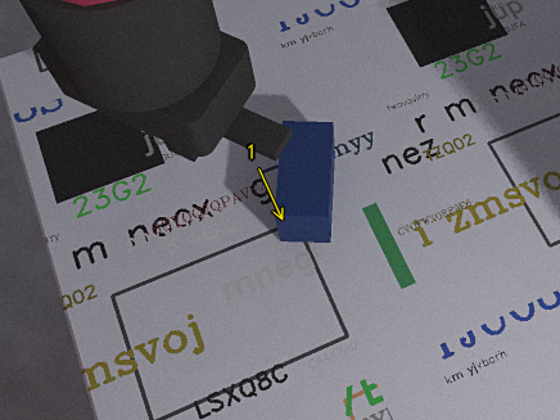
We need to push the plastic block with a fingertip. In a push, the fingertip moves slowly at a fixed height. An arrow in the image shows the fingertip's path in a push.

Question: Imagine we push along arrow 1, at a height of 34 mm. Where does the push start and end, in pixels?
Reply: From (259, 168) to (282, 219)

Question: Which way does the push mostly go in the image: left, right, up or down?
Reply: down

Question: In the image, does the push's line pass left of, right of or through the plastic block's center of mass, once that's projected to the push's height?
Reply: Left of it

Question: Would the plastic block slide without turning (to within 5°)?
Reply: No.
